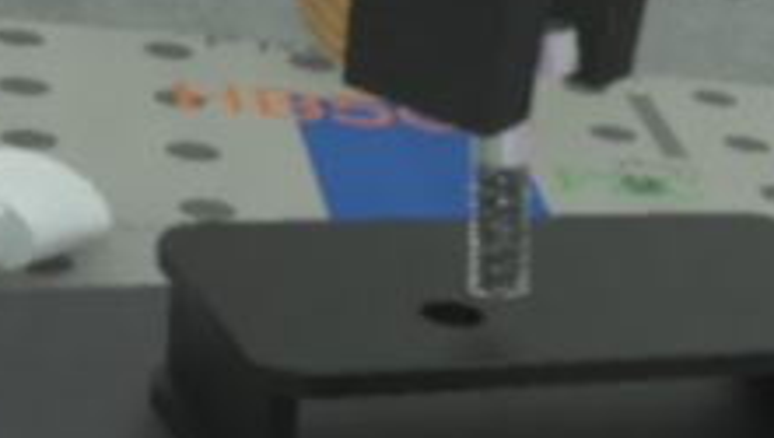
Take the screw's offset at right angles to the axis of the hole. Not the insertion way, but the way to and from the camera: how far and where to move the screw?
2.0 mm farther from the camera

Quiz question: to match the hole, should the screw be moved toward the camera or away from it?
Away from it

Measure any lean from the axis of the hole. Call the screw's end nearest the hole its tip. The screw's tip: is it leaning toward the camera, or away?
toward

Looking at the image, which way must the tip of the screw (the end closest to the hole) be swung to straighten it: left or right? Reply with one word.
left

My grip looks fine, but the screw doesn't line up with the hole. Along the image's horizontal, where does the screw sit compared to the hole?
To the right of it.

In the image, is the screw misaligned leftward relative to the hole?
No
